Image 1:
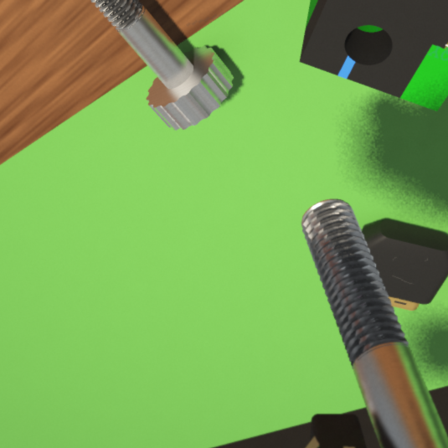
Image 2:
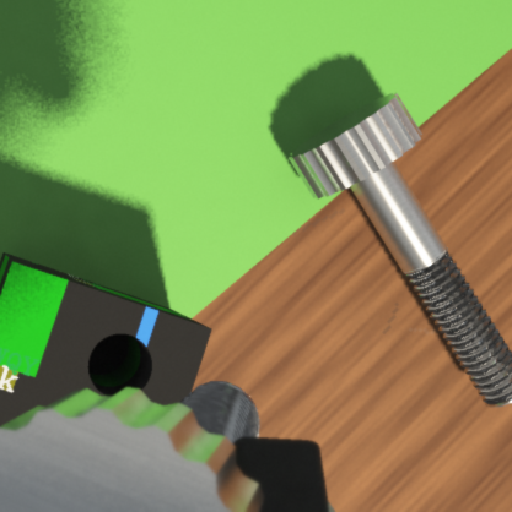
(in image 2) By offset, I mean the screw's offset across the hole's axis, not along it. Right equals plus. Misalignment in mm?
5 mm
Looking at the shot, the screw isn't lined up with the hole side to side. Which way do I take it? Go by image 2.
Left
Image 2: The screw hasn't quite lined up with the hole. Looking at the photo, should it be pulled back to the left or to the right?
It should be pulled back to the left.
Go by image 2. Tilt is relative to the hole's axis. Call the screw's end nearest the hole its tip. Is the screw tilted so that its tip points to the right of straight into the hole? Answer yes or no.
yes
